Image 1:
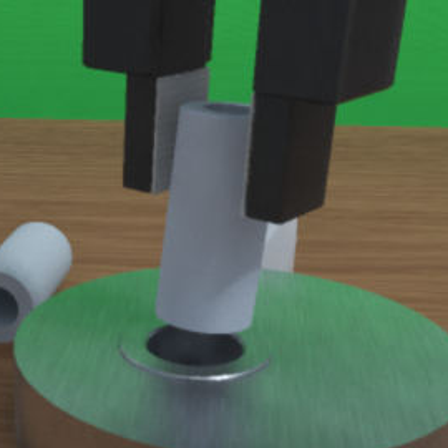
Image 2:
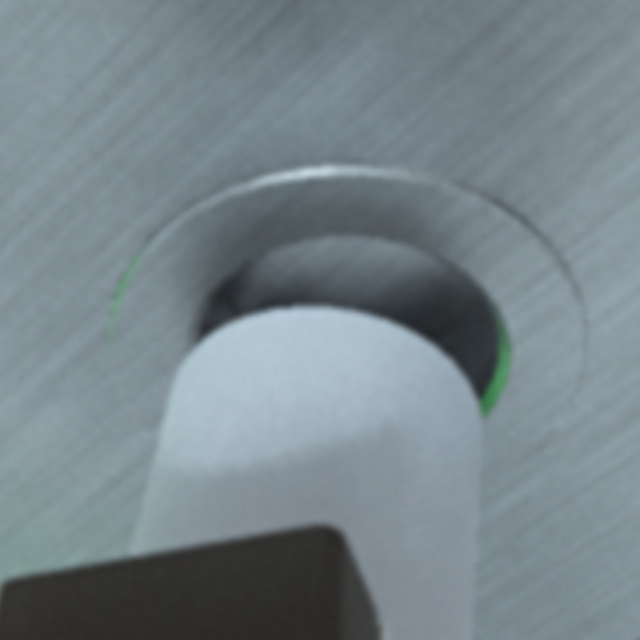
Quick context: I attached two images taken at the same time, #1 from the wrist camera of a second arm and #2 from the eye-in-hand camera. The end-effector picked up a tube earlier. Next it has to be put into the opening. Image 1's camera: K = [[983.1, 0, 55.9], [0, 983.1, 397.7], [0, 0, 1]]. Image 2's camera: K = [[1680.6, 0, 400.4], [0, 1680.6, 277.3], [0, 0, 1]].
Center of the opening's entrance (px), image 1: (194, 343)
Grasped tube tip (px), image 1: (203, 315)
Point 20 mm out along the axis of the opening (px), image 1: (200, 273)
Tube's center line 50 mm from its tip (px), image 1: (231, 122)
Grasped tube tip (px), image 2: (325, 423)
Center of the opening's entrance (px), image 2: (348, 360)
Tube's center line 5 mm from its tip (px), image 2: (318, 469)
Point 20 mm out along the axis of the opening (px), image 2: (345, 543)
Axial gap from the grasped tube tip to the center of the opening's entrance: 8 mm
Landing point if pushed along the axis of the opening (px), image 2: (327, 356)
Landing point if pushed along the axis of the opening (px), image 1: (201, 342)

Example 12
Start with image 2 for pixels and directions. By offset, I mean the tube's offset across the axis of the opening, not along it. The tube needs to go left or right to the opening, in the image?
Right

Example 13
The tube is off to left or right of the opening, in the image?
Left

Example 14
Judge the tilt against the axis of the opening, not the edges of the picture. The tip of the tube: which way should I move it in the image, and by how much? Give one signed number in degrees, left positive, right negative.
5°

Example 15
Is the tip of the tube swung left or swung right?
It's swung right.

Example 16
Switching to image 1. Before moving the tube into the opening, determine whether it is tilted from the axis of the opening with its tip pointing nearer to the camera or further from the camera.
Nearer

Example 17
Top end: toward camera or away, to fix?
toward

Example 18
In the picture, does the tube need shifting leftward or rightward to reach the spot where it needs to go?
It needs shifting leftward.

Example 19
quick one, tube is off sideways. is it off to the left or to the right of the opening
to the right
